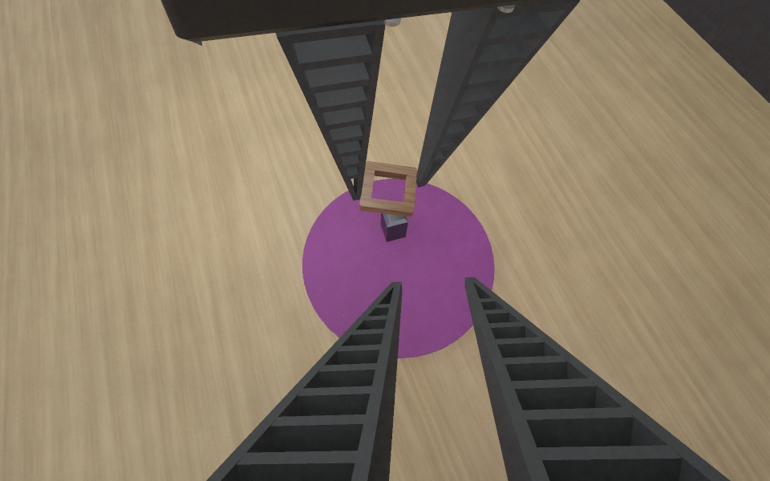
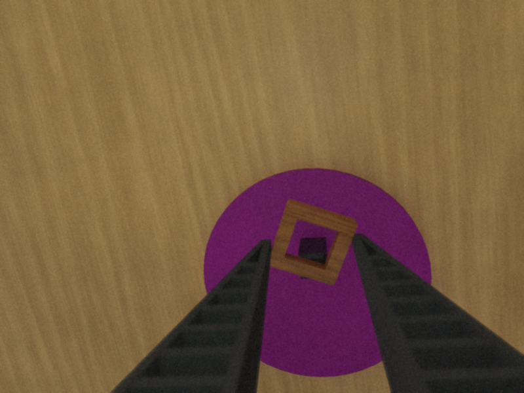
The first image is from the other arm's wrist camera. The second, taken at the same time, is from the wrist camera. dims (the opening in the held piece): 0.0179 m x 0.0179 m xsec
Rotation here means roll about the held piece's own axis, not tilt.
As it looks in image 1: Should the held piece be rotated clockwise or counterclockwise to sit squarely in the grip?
counterclockwise
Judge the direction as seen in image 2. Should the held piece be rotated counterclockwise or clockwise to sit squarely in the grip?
counterclockwise
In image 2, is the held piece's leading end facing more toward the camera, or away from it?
away
